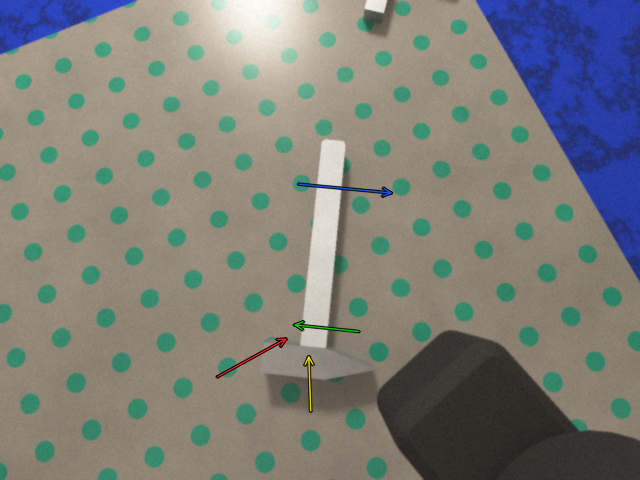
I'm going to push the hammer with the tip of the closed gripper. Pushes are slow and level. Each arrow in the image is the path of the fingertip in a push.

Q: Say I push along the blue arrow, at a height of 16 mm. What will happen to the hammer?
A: It slides, and turns clockwise by about 30° (seen from above).
